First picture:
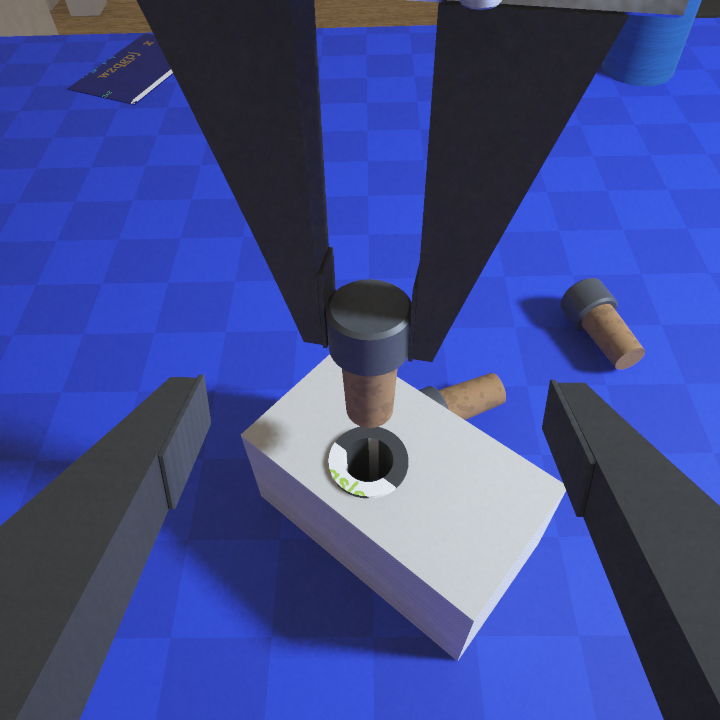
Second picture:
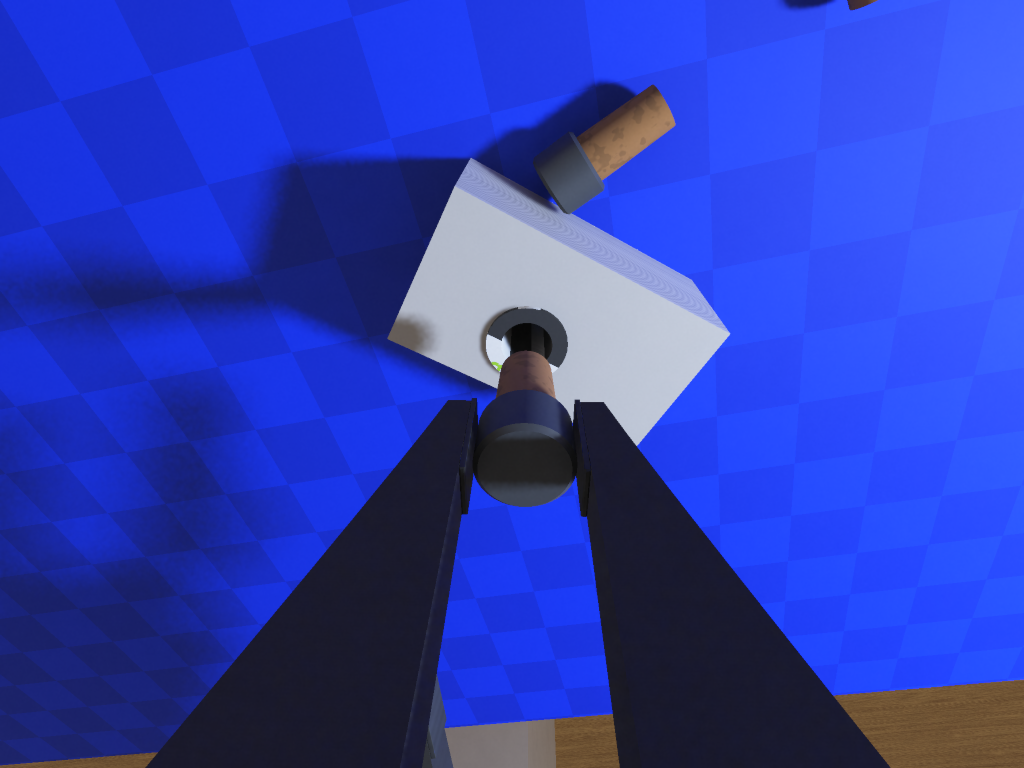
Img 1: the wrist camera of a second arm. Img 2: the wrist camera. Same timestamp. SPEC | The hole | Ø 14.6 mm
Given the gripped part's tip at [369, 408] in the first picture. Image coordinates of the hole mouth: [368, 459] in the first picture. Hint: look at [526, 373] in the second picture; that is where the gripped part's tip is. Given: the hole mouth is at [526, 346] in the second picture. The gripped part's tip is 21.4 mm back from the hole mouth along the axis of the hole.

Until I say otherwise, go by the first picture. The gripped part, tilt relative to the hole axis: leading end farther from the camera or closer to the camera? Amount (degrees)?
3° closer
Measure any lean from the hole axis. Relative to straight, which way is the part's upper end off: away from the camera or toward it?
Its upper end is off away from the camera.
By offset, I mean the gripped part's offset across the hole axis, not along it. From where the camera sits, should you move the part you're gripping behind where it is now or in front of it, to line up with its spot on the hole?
In front
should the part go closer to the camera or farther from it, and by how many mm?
closer to the camera, 3.5 mm
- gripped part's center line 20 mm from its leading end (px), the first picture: [369, 359]
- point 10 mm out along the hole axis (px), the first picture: [367, 441]
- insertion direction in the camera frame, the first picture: [0.03, 0.62, 0.78]
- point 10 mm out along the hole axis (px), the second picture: [526, 363]
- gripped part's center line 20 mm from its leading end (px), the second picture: [525, 417]
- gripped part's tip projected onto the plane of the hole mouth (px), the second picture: [526, 334]
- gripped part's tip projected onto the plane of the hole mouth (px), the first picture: [370, 449]
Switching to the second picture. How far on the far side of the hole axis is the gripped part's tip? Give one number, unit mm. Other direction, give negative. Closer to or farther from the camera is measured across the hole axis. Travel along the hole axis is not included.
-3.6
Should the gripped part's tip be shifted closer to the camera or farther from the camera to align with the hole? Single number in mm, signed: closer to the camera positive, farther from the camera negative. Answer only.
-3.6
